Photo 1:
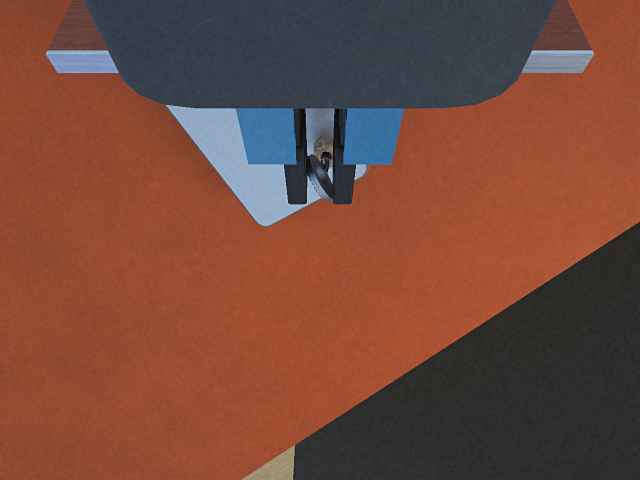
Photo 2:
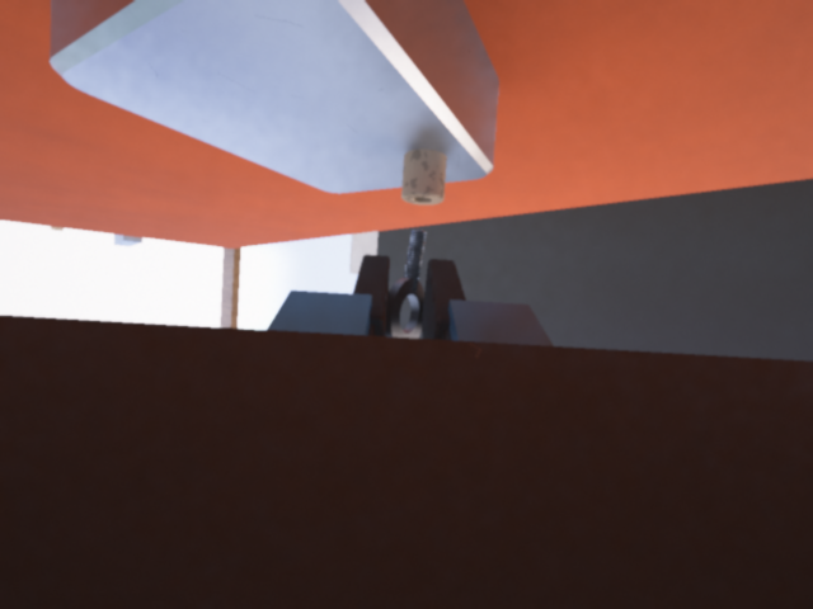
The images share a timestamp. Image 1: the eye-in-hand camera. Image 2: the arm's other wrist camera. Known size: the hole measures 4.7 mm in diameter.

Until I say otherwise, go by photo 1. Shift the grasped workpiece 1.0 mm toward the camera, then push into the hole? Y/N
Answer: No. That move goes the wrong way. Tilt the grasped workpiece's back end 6 degrees right and 7 degrees away from the camera, pivoting on its tip. Shift the grasped workpiece 1.0 mm away from the camera. Then guide it straight in.
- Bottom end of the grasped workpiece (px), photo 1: [325, 162]
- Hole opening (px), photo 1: [326, 156]
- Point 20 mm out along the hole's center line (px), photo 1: [327, 176]
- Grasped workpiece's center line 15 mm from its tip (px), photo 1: [321, 173]
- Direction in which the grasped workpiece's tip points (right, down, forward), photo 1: [0.11, -0.44, 0.89]
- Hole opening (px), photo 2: [422, 200]
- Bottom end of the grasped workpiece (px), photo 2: [419, 231]
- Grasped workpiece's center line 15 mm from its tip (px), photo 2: [409, 290]
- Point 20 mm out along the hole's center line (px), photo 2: [417, 279]
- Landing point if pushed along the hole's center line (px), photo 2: [421, 198]
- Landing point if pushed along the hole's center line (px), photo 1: [325, 154]
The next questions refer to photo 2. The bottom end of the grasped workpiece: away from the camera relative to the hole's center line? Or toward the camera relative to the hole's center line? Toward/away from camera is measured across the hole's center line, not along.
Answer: Toward
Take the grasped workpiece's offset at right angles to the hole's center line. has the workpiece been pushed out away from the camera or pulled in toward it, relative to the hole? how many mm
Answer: pulled in toward the camera, 1.0 mm
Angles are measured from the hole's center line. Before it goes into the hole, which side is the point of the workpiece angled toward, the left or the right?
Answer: It's angled toward the right.
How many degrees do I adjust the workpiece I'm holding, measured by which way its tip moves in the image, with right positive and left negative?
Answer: -6°
